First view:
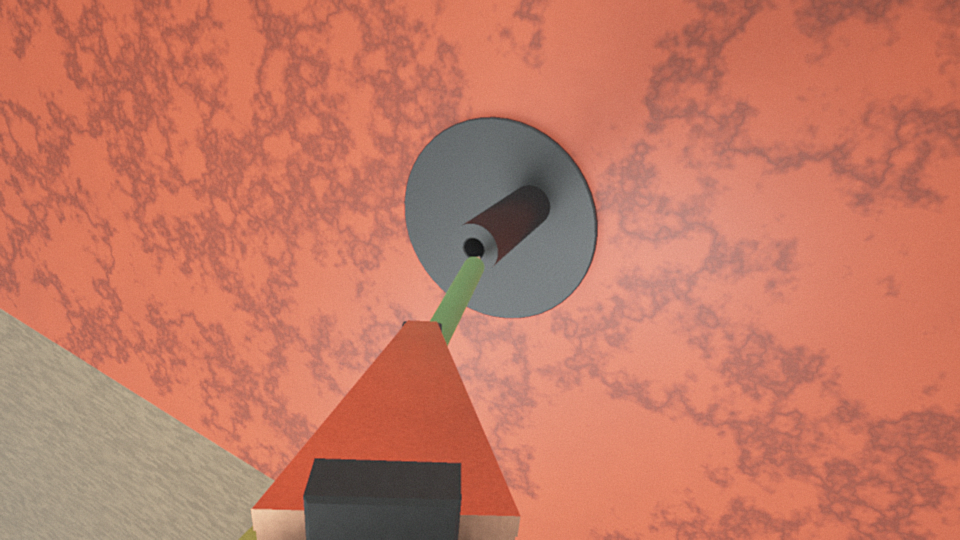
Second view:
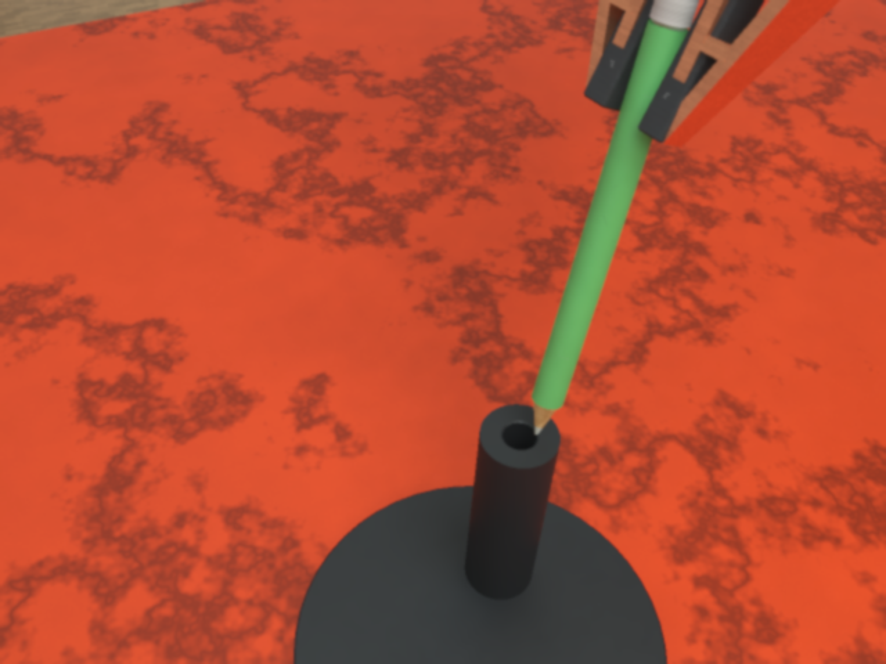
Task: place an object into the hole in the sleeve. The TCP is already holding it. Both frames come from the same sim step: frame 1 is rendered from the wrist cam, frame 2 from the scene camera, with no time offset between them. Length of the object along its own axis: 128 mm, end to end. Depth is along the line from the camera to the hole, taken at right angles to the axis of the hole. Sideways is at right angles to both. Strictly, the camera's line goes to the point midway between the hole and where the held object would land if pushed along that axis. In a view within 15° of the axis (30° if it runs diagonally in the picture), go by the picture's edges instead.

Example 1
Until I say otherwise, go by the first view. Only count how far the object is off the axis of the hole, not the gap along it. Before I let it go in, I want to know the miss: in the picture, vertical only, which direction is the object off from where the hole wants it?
Down

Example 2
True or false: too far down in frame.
True

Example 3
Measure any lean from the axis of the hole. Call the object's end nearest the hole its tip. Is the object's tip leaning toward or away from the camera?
It's leaning away from the camera.

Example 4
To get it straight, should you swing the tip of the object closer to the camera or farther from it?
closer

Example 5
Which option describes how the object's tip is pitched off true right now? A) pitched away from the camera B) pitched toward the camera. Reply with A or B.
A
